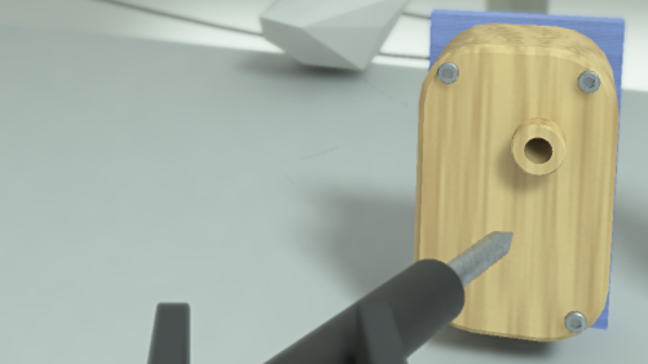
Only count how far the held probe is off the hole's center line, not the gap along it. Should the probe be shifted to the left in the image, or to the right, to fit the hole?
It should be shifted to the right.
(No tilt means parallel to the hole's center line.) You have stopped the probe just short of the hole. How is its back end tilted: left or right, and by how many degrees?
Left, 17°
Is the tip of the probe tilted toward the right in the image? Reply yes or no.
yes
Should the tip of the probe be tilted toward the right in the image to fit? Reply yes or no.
no
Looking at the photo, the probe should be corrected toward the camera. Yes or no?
No
